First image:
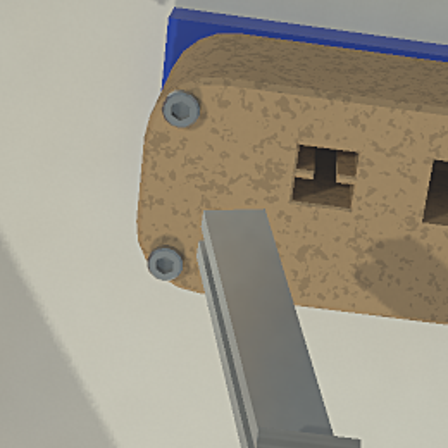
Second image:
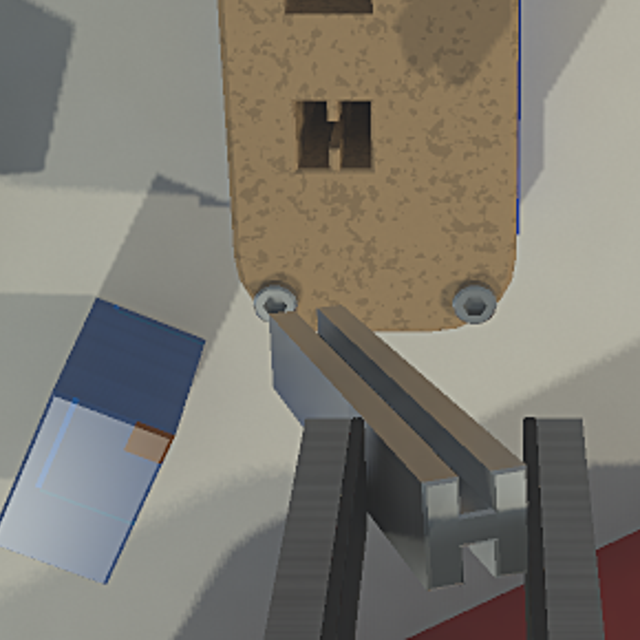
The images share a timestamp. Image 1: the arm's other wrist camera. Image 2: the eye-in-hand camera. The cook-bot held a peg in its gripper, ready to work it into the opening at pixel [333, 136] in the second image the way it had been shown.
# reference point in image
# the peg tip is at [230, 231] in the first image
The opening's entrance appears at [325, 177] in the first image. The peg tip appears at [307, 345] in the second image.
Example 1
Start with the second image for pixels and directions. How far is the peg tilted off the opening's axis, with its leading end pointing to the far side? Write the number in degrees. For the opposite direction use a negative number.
22

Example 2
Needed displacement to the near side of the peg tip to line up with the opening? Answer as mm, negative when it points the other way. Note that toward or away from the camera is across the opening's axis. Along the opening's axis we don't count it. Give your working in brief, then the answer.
The second image: leading end at [307, 345], opening at [333, 136]
The first image: leading end at [230, 231], opening at [325, 177]
Let g be the gap along the axis, d the offset away from the second image's camera, and s the offset to the right in the second image
s ≈ 2.2 mm
In the second image it looks 23.6 mm out along the axis: 0.42 g + 0.91 d - 0.01 s = 23.6
In the first image it looks 7.4 mm out along the axis: 0.34 g - 0.33 d + 0.88 s = 7.4
Solving: g = 28.5 mm, d = 12.8 mm
=> 12.8

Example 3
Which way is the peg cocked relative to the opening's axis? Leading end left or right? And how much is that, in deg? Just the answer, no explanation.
15 degrees left
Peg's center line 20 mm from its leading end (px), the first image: [259, 341]
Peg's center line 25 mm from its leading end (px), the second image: [362, 404]
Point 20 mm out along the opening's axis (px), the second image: [317, 207]
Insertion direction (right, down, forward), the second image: [0.00, -0.35, 0.94]
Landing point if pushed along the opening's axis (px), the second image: [330, 228]
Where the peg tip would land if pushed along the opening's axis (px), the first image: [243, 162]
